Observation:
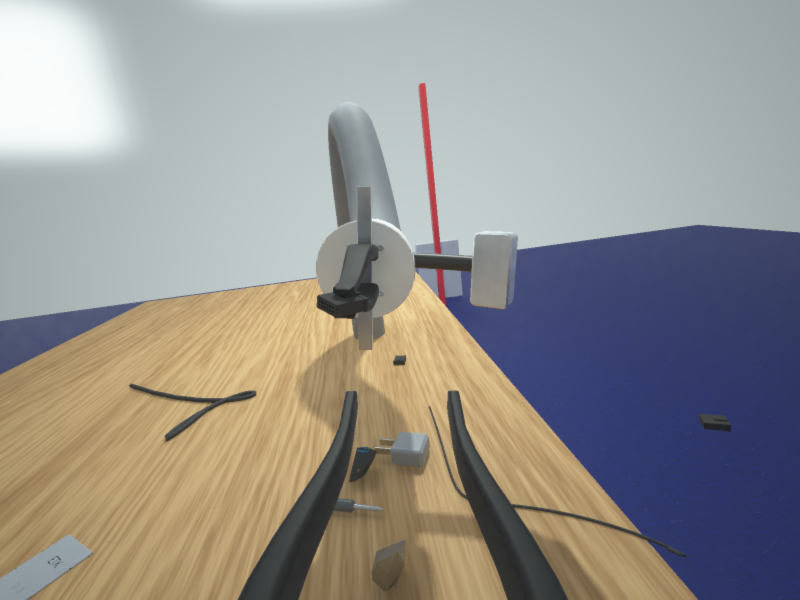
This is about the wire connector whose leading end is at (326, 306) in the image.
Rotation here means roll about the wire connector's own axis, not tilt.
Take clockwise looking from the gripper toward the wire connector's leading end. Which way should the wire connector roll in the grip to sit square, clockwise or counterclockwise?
clockwise
